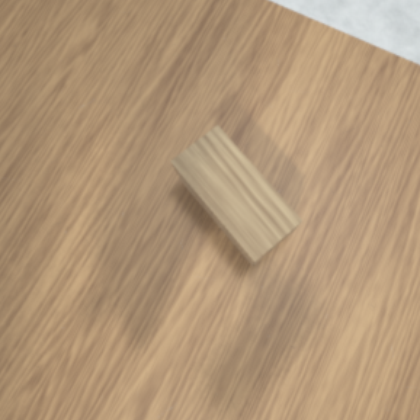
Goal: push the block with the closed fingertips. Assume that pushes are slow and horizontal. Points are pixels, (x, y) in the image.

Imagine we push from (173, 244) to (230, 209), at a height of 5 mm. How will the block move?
It slides along with almost no turn.
